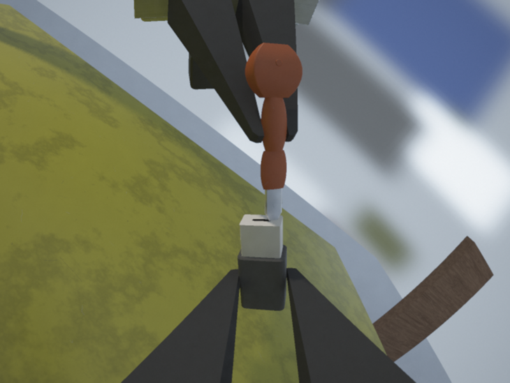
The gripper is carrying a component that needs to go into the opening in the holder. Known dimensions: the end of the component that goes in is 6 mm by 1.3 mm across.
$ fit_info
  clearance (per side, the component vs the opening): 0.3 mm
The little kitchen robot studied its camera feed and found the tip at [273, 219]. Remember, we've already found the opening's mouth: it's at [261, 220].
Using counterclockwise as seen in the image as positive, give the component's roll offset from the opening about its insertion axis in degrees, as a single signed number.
27

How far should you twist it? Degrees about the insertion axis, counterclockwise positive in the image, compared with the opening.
-27

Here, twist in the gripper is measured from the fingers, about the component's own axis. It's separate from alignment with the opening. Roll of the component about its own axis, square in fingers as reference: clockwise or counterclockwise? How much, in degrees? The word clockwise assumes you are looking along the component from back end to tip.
0°

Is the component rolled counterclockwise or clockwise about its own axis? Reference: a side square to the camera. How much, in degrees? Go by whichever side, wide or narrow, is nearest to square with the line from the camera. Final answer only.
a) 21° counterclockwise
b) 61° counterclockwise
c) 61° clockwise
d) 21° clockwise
a

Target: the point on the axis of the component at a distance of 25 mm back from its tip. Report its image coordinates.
[273, 145]

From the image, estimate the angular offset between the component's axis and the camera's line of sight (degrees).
68

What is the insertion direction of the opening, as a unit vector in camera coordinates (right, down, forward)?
[0.04, 0.95, 0.31]

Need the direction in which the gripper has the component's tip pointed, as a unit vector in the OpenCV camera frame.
[0.01, 0.96, 0.29]

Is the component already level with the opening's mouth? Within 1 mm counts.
yes

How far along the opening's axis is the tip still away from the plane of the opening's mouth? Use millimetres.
0.2 mm

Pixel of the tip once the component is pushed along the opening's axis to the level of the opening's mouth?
[273, 220]

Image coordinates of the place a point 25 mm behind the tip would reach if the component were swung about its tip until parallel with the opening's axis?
[271, 145]
